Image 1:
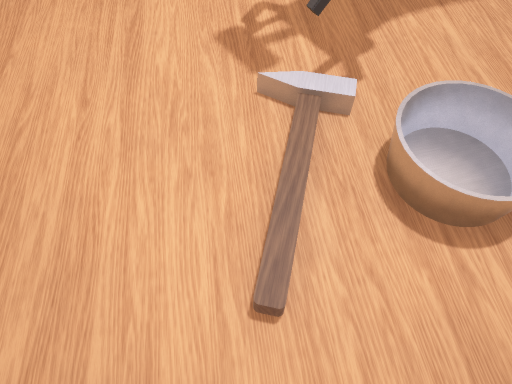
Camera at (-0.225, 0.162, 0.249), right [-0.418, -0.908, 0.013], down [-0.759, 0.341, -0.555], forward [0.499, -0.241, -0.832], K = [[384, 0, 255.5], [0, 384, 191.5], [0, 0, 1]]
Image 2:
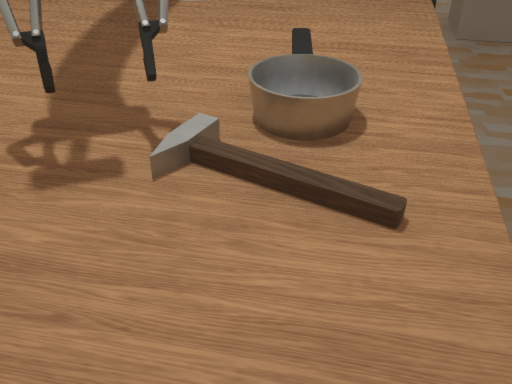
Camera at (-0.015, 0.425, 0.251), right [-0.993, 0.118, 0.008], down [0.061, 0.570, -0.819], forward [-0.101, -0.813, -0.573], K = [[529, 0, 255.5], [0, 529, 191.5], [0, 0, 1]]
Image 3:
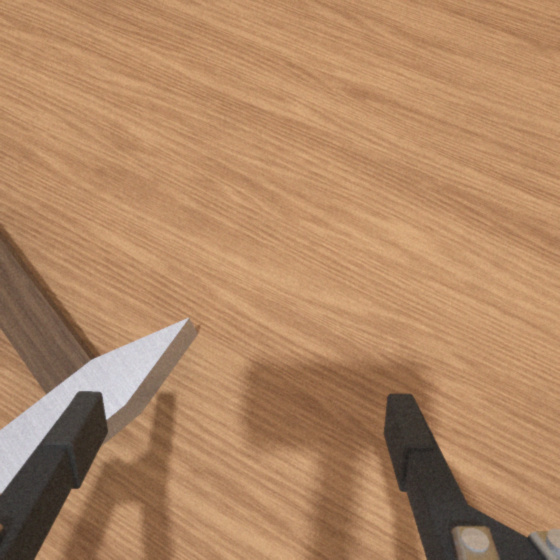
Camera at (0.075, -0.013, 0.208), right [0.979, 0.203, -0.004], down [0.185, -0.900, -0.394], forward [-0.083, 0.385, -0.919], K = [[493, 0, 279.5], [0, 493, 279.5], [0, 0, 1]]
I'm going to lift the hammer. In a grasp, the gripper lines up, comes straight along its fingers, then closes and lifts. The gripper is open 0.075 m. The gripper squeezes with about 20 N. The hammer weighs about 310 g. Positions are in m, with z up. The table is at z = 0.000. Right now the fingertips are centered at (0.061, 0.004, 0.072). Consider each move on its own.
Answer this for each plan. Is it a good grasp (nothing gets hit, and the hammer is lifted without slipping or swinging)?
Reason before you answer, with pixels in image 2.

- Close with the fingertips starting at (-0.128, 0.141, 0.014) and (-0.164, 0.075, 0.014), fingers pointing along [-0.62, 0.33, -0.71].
Open fingertips: (363, 227) and (382, 174)
Their height above the table: 0.014 m
Way in: clear.
The fingers overlap it by 0.010 m from their tips.
Width at the pads: 0.022 m
Once gripped, the pads press on it about 10° from head-on.
Weight: about 310 g
Center of mass: (199, 145)
That's more twist than the pads can resist.
Answer: No.

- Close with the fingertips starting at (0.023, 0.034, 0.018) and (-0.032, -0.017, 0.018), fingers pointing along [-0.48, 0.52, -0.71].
Open fingertips: (154, 156) and (215, 125)
Their height above the table: 0.018 m
Way in: a finger hits the hammer at (205, 116).
Answer: No.
